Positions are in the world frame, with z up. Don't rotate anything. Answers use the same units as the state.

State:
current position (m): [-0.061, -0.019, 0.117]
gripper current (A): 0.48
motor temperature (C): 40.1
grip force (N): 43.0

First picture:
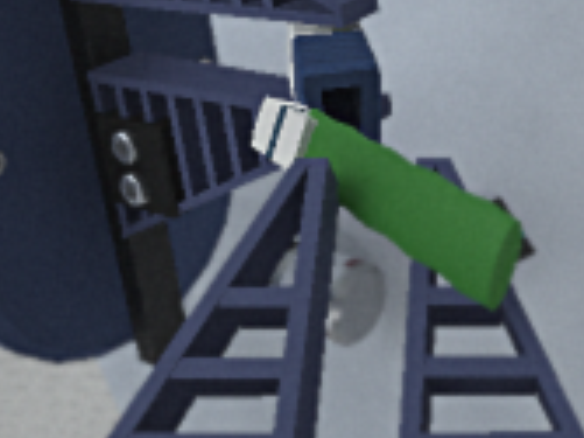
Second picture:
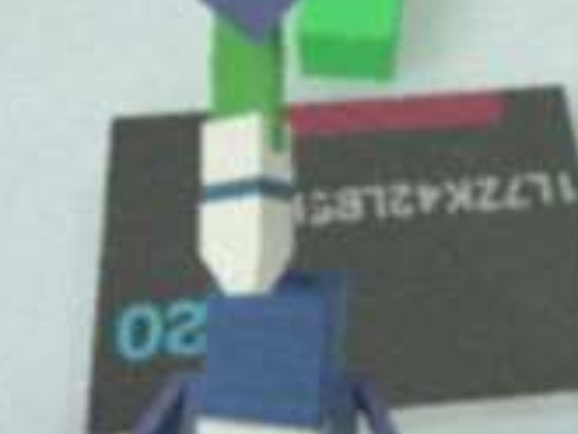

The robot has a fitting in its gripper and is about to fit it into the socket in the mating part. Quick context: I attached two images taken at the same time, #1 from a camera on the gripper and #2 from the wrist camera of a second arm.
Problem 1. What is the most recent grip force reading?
43.0 N

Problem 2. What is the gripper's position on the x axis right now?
-0.061 m

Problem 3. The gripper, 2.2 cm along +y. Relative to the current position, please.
[0.000, 0.022, 0.000]
